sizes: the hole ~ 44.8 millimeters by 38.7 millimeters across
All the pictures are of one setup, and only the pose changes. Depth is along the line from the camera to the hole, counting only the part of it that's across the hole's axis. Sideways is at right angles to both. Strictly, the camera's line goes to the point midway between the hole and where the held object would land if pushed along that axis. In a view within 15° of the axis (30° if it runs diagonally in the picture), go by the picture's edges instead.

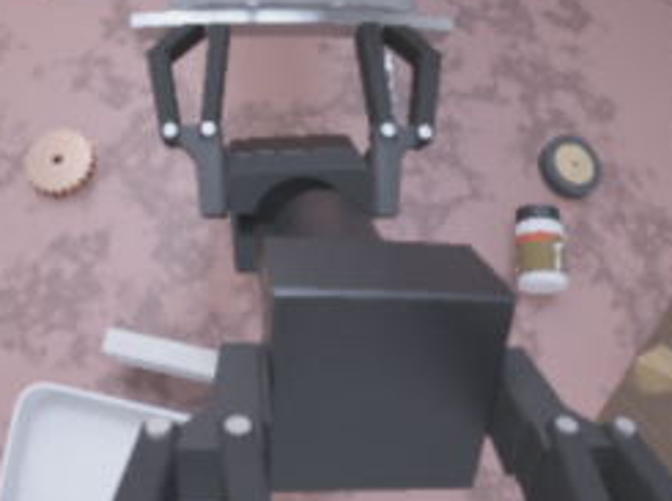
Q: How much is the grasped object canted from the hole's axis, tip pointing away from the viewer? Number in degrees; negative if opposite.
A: 5

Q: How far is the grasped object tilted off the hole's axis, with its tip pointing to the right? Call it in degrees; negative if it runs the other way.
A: -2

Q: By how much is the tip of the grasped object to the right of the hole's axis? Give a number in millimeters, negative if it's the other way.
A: 5.7
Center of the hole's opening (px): [302, 222]

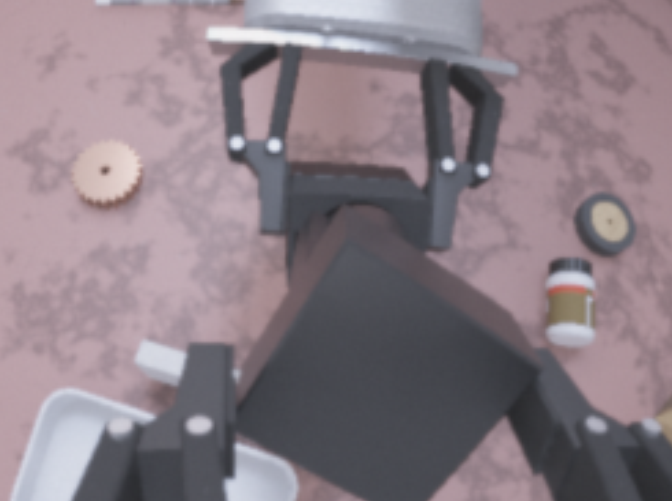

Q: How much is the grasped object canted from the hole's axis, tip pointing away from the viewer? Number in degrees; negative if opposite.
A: 6

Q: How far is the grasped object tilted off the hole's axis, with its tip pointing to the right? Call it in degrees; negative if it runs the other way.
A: 3

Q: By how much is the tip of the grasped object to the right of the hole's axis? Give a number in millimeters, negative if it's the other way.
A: 0.9
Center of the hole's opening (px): [358, 246]

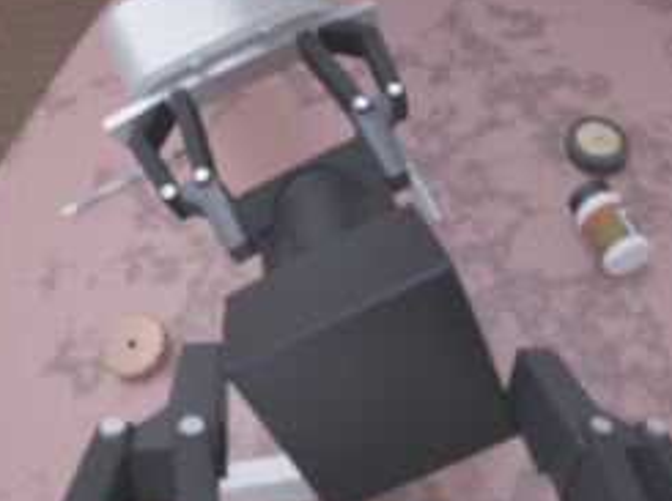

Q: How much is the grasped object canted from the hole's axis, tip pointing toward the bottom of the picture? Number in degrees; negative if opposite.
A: -21

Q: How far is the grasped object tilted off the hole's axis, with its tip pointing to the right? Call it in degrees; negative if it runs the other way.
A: -3

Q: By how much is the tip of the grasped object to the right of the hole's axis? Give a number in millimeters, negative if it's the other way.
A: 0.0
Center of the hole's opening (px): [322, 215]

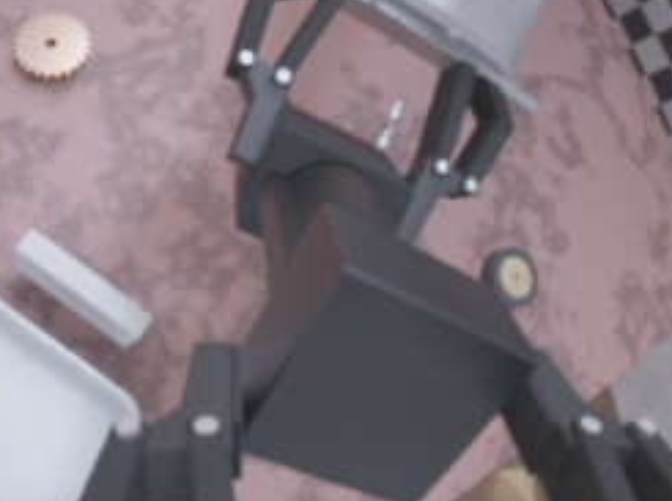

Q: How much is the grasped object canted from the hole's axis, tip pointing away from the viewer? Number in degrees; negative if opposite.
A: -1

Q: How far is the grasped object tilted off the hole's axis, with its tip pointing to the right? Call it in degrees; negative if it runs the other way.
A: 0

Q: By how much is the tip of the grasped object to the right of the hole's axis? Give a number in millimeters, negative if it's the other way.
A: 0.0
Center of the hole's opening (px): [325, 209]

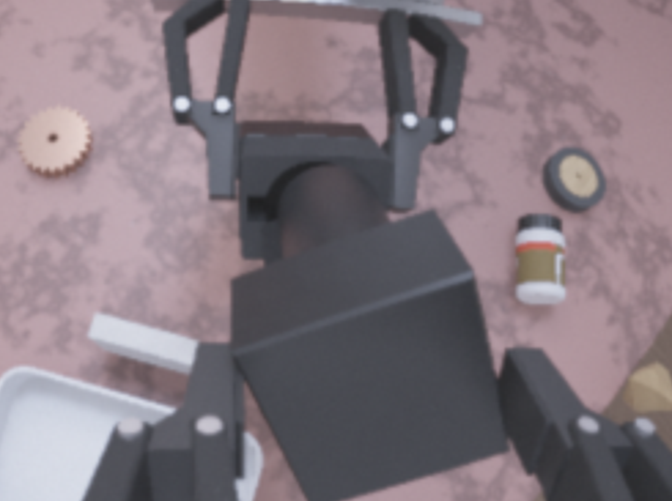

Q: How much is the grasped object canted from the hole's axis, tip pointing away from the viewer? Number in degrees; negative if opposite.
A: 0

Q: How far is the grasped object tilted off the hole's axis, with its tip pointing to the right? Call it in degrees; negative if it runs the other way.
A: 1

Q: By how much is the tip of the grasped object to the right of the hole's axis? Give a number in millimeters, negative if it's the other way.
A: 4.6
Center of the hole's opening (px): [315, 209]

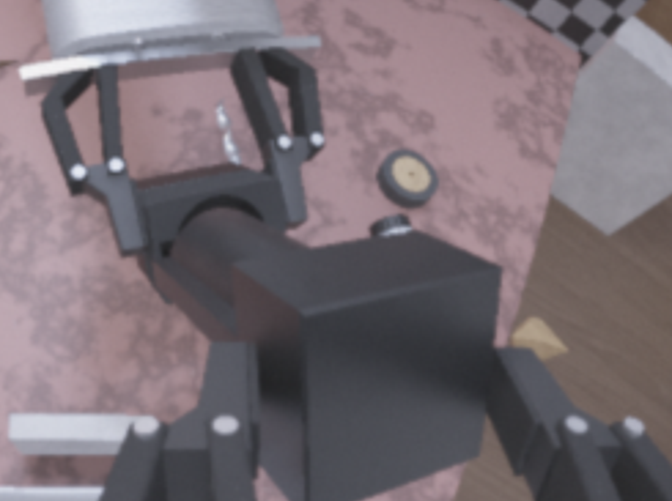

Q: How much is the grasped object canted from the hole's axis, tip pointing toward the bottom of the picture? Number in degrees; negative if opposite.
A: 0

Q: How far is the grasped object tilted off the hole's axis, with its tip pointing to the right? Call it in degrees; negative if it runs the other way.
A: -4

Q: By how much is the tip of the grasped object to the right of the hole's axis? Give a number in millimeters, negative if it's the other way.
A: -8.9
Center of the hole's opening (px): [222, 241]

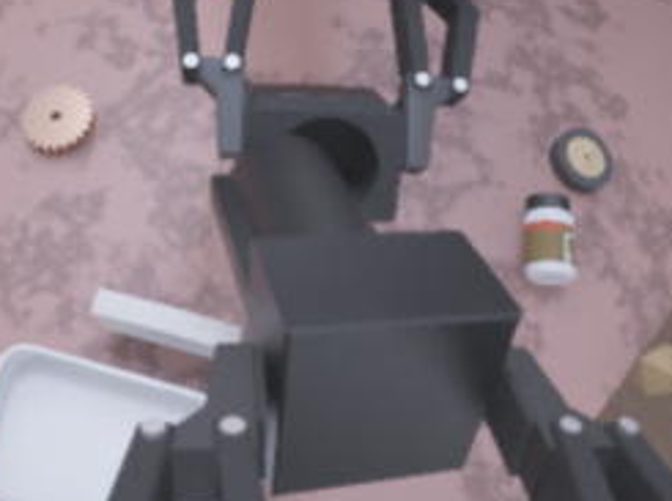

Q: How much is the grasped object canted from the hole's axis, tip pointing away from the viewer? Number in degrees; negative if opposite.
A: -11

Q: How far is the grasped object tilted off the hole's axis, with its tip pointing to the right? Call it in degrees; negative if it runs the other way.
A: -6

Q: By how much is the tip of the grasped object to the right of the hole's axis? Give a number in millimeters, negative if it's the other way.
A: -18.0
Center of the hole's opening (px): [327, 167]

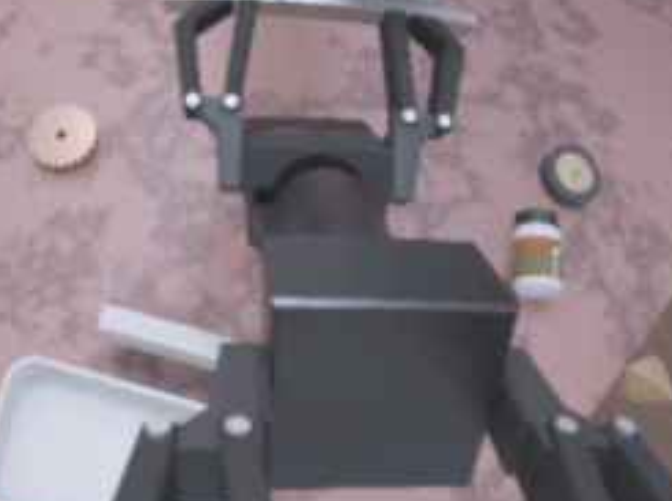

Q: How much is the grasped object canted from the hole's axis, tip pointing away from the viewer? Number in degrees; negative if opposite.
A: 0

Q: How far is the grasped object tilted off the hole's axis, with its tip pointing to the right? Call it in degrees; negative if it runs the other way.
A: 0

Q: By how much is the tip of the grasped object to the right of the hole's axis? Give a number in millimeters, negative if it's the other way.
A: 0.0
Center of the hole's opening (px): [319, 200]
